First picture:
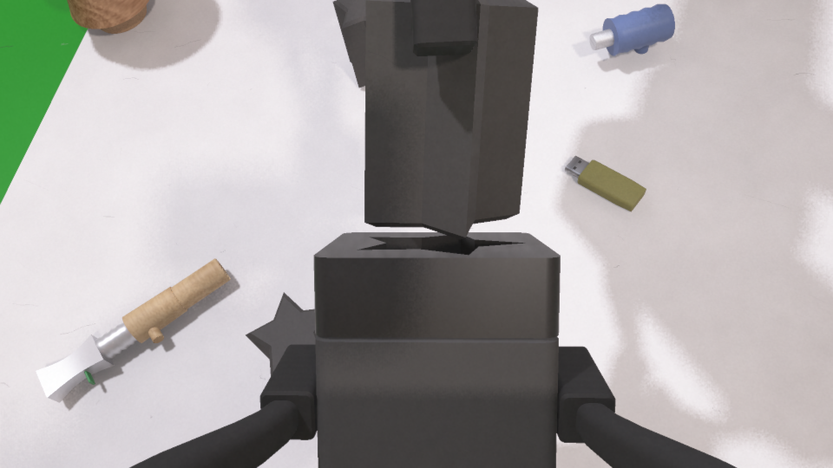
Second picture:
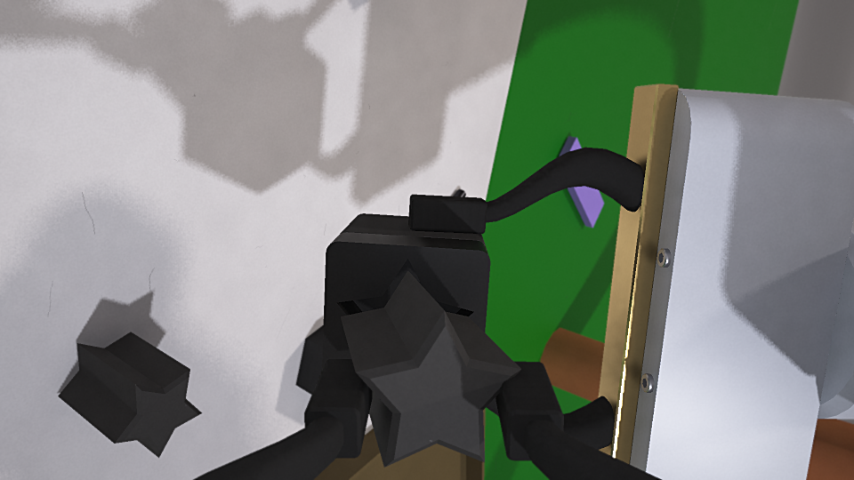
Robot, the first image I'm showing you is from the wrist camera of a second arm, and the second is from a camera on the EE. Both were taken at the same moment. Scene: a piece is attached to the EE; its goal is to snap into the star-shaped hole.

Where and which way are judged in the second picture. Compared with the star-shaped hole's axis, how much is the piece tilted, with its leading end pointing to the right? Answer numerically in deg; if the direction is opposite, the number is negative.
-13
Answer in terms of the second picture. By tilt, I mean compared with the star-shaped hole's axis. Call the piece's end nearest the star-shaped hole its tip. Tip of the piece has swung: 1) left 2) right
1
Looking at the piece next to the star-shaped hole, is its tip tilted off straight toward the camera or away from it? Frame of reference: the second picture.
Its tip is tilted off away from the camera.
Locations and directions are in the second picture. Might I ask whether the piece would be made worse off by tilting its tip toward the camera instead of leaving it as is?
No
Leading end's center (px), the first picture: (436, 216)
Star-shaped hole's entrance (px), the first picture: (436, 242)
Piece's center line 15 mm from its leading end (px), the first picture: (439, 134)
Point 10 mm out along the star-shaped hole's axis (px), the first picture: (436, 188)
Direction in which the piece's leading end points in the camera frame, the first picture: [-0.03, 0.94, 0.33]
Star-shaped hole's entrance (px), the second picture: (404, 328)
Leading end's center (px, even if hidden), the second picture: (403, 335)
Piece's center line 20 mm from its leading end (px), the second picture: (420, 365)
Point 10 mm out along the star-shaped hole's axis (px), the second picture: (401, 343)
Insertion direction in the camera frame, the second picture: [0.03, -0.18, 0.98]
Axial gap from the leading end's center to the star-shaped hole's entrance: 4.9 mm
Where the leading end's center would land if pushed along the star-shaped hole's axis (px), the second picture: (405, 328)
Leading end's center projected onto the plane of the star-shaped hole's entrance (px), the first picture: (436, 243)
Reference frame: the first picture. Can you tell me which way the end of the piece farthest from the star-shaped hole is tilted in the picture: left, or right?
Right
